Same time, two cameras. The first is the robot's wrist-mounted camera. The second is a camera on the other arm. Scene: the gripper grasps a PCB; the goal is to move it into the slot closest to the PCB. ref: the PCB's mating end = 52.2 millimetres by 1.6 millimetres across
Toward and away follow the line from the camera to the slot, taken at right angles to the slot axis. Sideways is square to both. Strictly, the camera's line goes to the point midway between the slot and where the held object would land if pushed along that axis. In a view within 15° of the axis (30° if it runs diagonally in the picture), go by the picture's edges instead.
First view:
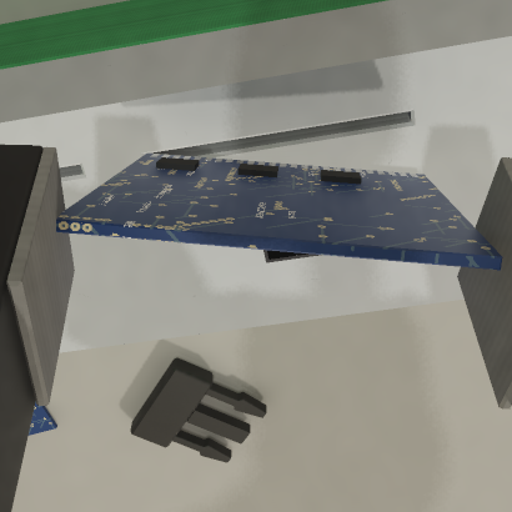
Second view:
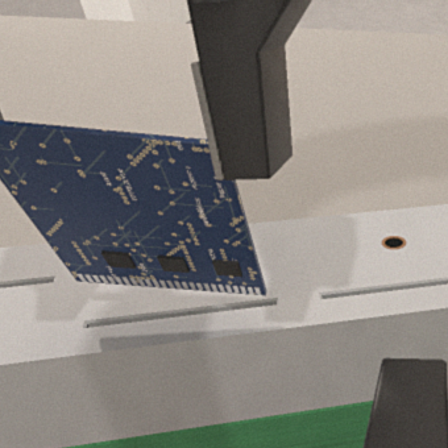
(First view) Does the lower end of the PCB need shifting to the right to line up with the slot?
no

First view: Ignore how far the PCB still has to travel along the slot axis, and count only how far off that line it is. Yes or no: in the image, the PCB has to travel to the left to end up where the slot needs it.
Yes

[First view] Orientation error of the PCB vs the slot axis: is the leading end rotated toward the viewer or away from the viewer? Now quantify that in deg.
away, 19 degrees

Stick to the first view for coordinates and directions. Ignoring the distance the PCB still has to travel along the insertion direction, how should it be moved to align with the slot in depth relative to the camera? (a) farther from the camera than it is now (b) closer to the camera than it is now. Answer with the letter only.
b

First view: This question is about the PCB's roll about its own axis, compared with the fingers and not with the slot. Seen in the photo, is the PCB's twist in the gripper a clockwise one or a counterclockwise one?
It's a clockwise twist.

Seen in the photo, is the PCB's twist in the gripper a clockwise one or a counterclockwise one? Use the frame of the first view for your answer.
It's a clockwise twist.

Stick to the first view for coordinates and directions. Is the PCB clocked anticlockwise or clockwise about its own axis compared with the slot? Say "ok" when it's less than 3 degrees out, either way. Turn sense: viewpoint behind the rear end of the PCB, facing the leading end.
clockwise

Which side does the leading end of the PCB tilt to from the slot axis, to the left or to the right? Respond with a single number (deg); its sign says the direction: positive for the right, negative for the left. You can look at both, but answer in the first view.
2
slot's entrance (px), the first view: [275, 139]
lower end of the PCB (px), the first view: [283, 167]
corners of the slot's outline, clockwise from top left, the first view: [144, 155], [410, 112], [411, 123], [147, 165]
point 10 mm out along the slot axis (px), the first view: [277, 162]
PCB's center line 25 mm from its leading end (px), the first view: [279, 193]
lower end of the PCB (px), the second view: [173, 286]
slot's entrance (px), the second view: [183, 312]
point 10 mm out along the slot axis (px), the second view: [173, 284]
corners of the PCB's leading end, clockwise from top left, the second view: [81, 277], [264, 291], [263, 295], [79, 282]
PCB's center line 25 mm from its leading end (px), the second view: [143, 228]
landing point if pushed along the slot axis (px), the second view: [180, 307]
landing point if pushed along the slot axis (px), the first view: [282, 149]
